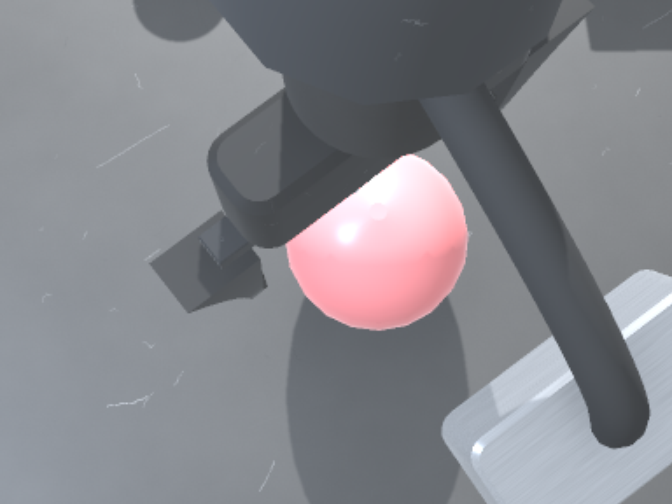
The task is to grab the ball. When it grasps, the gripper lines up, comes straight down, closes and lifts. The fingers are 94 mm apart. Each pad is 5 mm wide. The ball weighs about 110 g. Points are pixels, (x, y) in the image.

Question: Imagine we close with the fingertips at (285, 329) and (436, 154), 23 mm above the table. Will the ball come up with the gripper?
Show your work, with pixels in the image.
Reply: Way in: clear.
The fingers overlap it by 46 mm from their tips.
Width at the pads: 68 mm
Once gripped, the pads press on it about 10° from head-on.
Weight: about 110 g
Center of mass: (376, 239), 6 mm horizontally from the middle of where it's gripped
The pads can hold that.
Answer: Yes.
